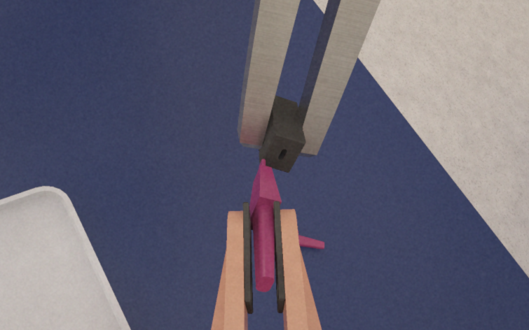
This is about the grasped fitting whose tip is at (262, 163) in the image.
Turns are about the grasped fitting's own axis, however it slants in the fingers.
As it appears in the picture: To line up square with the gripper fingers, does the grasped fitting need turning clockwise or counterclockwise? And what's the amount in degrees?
20° counterclockwise

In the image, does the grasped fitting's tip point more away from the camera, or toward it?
Away

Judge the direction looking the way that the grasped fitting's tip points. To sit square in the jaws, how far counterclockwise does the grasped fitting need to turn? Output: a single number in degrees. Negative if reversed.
20
